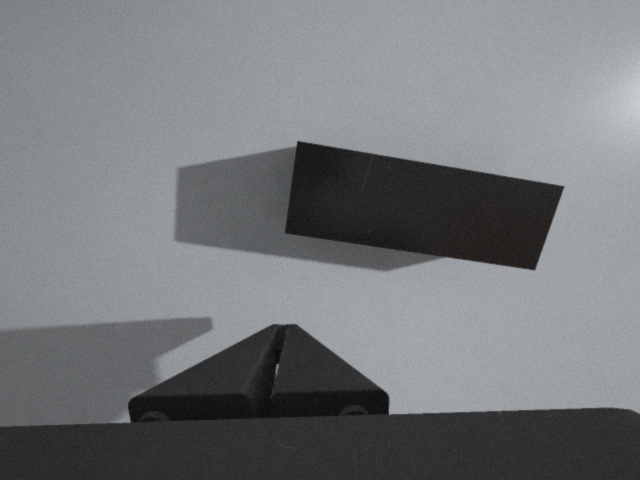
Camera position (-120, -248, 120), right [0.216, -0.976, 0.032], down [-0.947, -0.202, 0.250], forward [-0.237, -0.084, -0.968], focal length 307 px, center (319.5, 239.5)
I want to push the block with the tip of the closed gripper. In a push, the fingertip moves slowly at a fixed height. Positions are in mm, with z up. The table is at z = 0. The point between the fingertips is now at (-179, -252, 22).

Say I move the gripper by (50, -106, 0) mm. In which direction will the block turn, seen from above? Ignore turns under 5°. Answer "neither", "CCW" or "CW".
neither

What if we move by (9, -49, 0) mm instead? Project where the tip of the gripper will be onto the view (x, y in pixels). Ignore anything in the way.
(422, 332)
